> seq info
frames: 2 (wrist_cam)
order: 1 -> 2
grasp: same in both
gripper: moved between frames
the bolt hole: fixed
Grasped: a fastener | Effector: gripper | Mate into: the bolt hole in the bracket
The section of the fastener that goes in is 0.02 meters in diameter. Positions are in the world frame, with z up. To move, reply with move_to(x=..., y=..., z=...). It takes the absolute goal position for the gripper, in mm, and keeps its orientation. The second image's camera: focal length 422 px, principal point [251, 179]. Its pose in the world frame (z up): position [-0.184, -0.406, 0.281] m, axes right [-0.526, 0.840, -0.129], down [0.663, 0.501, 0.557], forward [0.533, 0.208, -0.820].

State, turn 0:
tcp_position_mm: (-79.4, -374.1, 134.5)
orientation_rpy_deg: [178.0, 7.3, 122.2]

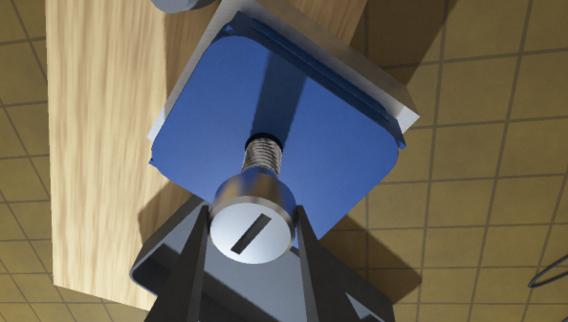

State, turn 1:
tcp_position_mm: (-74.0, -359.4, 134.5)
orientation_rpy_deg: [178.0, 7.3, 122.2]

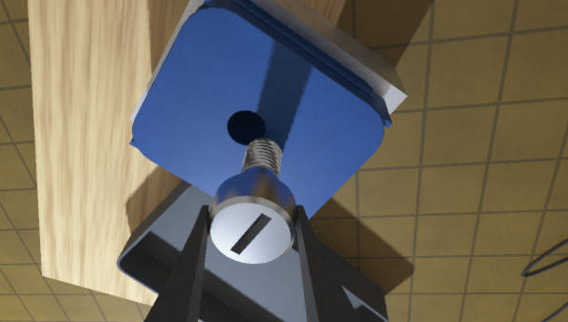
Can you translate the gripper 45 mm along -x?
move_to(x=-119.0, y=-359.4, z=134.5)
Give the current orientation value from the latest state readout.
[178.0, 7.3, 122.2]
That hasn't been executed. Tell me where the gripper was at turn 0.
(-79.4, -374.1, 134.5)
